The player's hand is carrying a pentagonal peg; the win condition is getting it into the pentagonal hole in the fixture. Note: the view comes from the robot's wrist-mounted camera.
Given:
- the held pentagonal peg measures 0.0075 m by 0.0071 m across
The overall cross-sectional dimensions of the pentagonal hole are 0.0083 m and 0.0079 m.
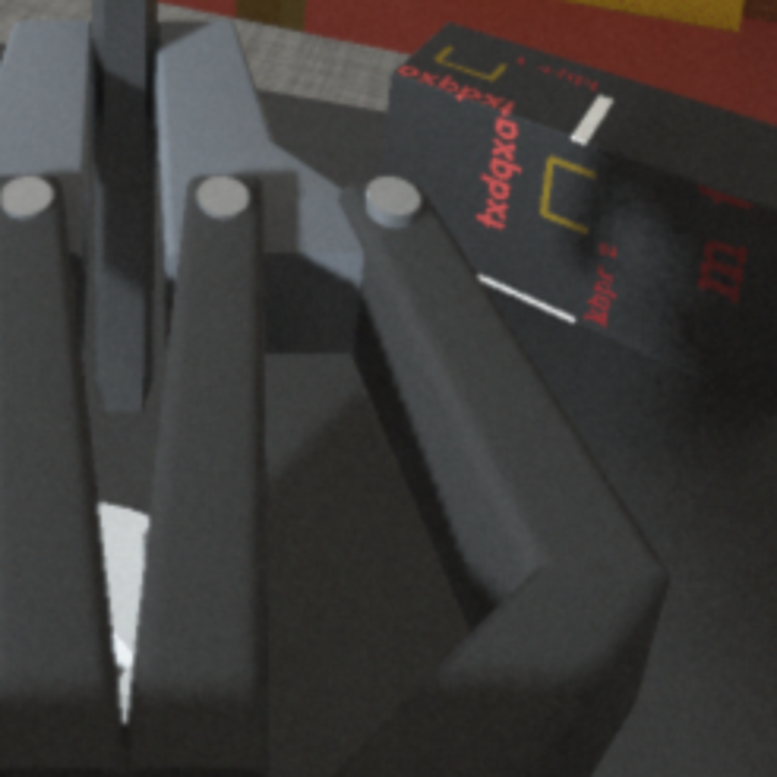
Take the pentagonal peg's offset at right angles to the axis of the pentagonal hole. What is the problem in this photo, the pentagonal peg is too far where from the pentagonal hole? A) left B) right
B
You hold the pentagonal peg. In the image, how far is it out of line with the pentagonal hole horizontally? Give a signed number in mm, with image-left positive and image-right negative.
-1.8 mm
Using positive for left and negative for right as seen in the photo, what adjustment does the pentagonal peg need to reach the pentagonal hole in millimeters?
+1.8 mm
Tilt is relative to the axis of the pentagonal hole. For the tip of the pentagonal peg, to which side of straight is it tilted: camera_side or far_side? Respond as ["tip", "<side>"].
["tip", "far_side"]
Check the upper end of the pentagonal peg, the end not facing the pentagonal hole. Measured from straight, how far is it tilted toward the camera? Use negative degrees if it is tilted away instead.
8°
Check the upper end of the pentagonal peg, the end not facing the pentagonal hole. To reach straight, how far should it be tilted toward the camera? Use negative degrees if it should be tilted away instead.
-8°
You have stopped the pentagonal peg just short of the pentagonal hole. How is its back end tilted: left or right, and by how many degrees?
Left, 2°
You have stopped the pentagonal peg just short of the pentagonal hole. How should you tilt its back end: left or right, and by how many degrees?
Right, 2°
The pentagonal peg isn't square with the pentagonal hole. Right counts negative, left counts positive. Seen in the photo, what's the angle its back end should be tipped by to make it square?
-2°
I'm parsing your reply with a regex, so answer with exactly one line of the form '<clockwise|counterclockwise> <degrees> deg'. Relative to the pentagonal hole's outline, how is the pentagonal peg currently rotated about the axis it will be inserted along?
counterclockwise 12 deg
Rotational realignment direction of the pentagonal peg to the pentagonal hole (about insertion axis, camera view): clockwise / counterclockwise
clockwise
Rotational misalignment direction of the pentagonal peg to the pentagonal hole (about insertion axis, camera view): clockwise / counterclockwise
counterclockwise
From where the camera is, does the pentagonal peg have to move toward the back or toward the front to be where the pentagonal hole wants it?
front
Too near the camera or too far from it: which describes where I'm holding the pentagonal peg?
Too far from it.
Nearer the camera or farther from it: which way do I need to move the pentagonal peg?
Nearer the camera.
